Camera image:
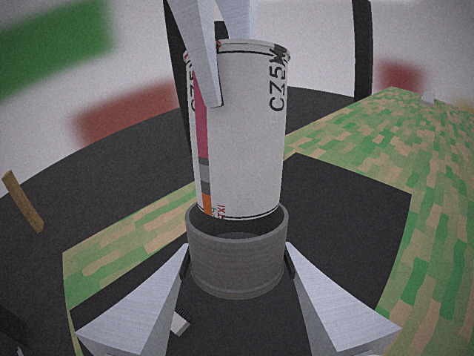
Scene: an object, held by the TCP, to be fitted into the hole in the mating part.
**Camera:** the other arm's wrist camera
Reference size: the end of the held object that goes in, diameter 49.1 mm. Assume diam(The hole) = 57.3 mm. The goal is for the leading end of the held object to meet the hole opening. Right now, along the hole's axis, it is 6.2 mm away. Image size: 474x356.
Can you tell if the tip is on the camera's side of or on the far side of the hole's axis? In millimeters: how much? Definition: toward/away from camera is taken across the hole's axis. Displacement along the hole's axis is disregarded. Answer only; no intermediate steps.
Far side, 3 mm
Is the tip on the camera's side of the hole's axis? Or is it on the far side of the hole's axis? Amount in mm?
Far side, 3 mm
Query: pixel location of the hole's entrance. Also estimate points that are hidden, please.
[236, 211]
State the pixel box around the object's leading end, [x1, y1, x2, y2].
[197, 185, 278, 220]
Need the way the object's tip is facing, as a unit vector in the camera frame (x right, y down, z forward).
[0.01, 0.95, 0.32]
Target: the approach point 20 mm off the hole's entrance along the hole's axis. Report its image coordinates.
[236, 180]
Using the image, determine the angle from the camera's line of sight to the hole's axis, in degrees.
62°
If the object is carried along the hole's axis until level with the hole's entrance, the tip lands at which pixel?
[238, 209]
